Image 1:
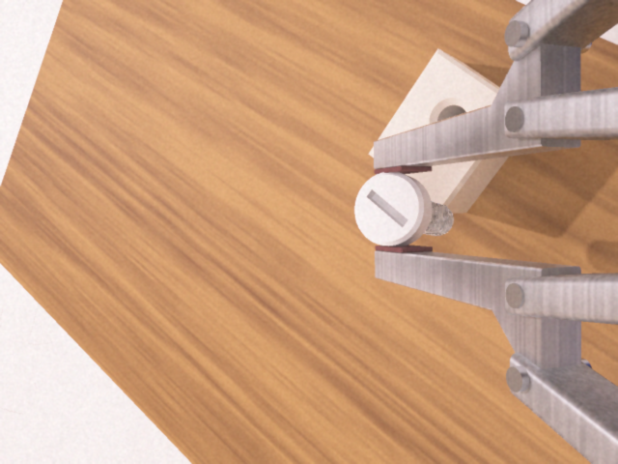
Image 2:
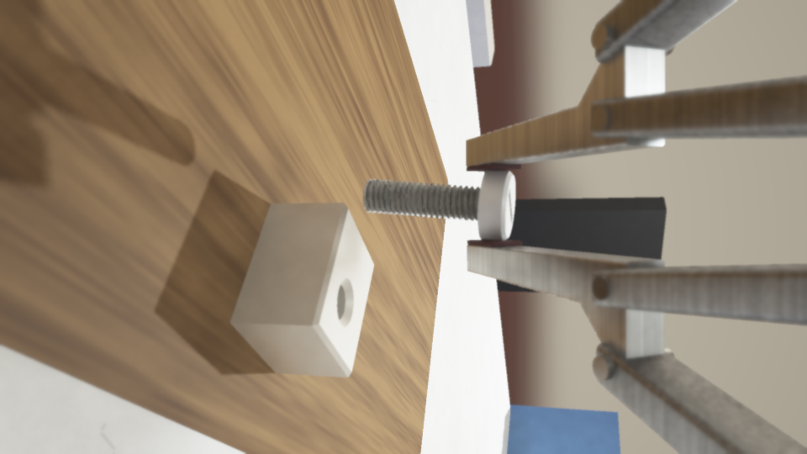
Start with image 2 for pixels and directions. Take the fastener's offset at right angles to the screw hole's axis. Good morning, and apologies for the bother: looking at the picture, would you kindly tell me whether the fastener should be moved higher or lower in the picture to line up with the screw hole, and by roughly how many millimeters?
Lower, by 31 mm
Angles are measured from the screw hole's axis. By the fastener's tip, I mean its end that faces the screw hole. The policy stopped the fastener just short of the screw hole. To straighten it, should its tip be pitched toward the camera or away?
Its tip should be pitched toward the camera.
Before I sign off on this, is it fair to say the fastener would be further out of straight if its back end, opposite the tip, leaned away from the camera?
No
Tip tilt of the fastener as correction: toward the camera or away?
As correction, the tip should be tilted 2° toward the camera.
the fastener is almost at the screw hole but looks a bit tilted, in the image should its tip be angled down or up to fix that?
its tip should be angled down.
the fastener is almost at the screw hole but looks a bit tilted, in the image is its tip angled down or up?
its tip is angled up.
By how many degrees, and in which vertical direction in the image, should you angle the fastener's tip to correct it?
5° down
